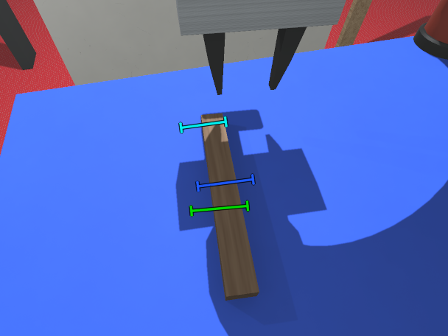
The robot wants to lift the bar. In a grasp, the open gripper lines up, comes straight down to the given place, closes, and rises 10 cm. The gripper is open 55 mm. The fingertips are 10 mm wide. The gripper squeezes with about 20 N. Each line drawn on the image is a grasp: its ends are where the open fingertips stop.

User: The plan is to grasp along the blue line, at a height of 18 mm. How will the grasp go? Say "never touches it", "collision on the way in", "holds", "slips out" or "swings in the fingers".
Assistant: never touches it
